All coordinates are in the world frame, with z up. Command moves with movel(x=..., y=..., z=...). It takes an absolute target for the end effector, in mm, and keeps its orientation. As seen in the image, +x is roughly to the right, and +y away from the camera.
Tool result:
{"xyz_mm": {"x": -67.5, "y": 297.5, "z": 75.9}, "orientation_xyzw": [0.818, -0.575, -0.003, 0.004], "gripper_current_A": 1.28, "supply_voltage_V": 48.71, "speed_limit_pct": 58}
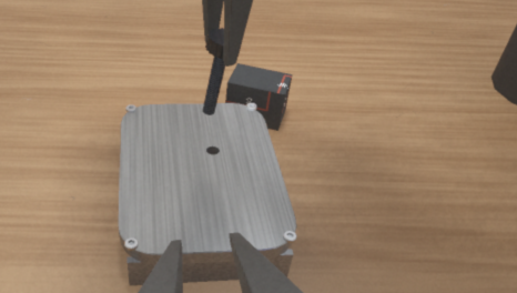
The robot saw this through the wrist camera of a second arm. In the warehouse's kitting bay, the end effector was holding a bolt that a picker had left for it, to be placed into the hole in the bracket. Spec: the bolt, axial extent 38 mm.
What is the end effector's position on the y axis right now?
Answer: 297.5 mm

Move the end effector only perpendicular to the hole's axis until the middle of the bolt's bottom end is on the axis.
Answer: movel(x=-63.8, y=298.7, z=75.9)
